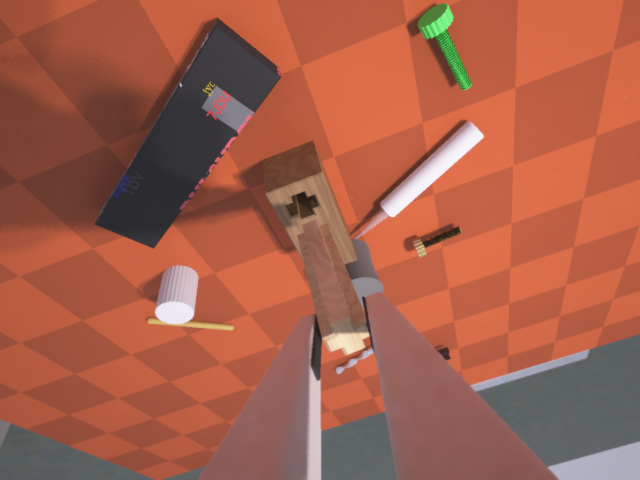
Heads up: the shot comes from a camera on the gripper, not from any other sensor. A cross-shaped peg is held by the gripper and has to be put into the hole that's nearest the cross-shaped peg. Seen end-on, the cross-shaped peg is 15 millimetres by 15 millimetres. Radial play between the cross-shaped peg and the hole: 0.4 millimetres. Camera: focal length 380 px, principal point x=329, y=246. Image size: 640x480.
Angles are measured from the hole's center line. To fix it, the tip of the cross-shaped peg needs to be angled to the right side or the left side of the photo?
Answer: It needs to be angled to the right side.

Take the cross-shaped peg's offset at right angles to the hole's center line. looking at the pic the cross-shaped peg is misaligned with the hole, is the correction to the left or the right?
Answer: to the left

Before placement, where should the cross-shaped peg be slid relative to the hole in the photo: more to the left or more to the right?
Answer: It should be slid more to the left.

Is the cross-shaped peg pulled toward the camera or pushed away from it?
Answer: pulled

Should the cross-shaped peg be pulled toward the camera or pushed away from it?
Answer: pushed

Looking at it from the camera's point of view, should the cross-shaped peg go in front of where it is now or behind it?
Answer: behind

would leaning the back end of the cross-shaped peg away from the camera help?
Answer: yes

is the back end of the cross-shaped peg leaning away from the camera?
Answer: no
